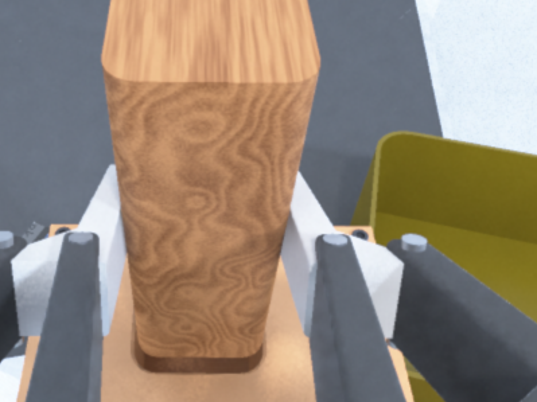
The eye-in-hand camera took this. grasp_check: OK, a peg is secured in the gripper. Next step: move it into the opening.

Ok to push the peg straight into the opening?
Yes. It's lined up and straight, so guide it straight in.
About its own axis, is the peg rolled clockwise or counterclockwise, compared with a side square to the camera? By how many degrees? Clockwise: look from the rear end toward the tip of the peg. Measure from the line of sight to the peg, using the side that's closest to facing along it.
counterclockwise, 2°
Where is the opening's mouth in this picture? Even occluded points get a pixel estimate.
(198, 311)
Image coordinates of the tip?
(200, 300)
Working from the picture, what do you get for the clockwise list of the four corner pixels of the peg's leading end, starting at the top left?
(143, 250), (255, 251), (264, 357), (136, 356)
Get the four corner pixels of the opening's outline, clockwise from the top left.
(139, 259), (256, 260), (265, 372), (131, 371)
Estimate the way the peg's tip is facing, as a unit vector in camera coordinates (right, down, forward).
[-0.01, 0.66, 0.75]
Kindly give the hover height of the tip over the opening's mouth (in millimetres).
7.1 mm
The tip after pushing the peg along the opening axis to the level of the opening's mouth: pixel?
(199, 311)
